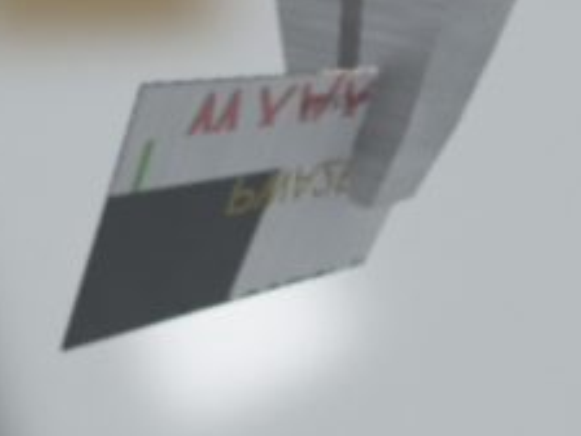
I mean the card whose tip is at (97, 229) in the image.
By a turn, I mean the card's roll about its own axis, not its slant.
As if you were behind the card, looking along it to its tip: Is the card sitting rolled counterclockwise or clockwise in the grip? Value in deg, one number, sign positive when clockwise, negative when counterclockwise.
-19.0
